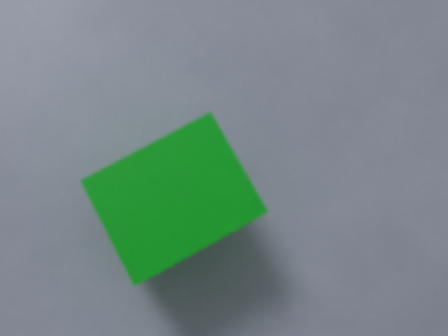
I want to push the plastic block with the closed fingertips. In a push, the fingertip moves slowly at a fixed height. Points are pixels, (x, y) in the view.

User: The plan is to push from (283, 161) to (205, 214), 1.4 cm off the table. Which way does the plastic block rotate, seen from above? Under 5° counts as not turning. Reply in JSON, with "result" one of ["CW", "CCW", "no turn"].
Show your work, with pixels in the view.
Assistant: In the view, it goes mostly left.
The center of mass is at (174, 204).
The push's line passes below the center of mass.
Pushing left, below the center of mass, turns it clockwise.
Answer: {"result": "CW"}
